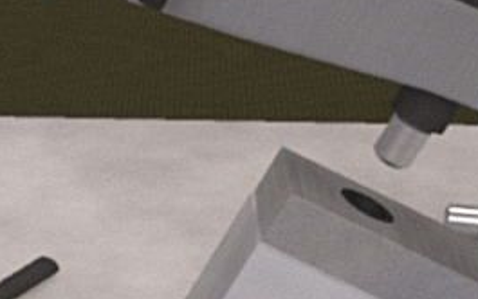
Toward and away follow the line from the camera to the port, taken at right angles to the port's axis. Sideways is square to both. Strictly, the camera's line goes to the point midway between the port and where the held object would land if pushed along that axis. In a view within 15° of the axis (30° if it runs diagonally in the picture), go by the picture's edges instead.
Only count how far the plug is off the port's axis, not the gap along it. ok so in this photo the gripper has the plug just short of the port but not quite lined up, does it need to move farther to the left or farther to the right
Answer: farther to the right

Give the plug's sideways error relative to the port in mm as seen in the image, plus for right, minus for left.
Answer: -2 mm

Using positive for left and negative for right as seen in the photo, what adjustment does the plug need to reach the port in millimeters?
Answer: -2 mm

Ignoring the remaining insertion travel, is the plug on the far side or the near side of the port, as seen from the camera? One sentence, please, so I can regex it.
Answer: It is on the far side.

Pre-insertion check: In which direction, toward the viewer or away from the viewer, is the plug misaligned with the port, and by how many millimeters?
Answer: Away from the viewer, 5 mm

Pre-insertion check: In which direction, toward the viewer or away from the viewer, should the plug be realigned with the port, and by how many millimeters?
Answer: Toward the viewer, 5 mm
